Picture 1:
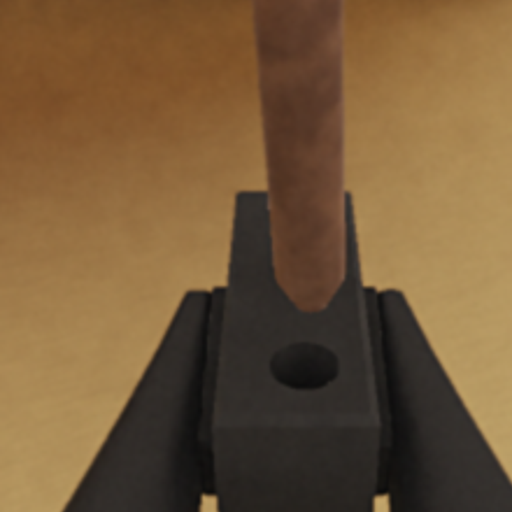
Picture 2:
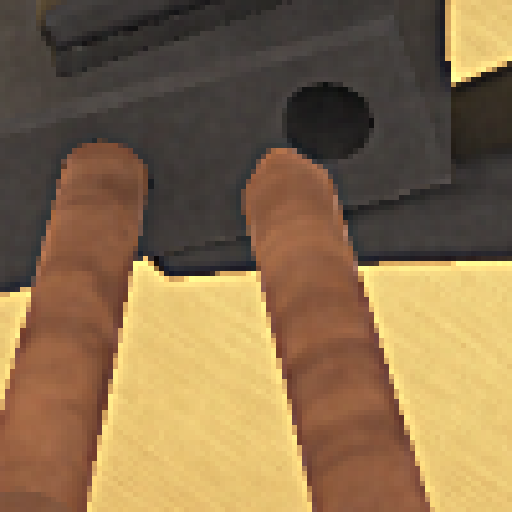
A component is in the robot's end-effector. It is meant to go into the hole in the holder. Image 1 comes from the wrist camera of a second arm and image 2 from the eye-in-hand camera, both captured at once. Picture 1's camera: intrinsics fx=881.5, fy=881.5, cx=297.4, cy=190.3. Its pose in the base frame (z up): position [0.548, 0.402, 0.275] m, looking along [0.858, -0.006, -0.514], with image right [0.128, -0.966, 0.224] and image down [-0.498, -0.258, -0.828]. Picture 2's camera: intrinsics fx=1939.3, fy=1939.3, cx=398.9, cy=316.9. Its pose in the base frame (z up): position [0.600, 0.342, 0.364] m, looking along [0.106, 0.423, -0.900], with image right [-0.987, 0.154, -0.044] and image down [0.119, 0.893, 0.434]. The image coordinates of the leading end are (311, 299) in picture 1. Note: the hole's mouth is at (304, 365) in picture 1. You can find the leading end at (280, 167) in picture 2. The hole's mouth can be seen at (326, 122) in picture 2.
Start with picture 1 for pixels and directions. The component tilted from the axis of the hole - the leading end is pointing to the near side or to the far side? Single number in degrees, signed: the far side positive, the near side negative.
11
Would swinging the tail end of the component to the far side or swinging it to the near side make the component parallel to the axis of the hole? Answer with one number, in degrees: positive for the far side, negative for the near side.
11
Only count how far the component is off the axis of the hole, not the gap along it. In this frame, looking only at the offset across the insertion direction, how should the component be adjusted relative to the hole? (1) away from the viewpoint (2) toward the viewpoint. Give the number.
2
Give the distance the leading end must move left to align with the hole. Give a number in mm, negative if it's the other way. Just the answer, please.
0.6
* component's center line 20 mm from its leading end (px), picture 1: (304, 158)
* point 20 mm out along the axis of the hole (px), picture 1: (306, 210)
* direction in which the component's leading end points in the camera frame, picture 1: [0.04, 0.75, 0.66]
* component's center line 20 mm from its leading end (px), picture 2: (319, 314)
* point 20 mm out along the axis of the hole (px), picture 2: (317, 263)
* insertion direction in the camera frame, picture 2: [0.01, -0.62, 0.79]
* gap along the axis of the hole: 6.4 mm
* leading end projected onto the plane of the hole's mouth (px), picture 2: (284, 125)
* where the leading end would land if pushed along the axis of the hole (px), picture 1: (310, 344)
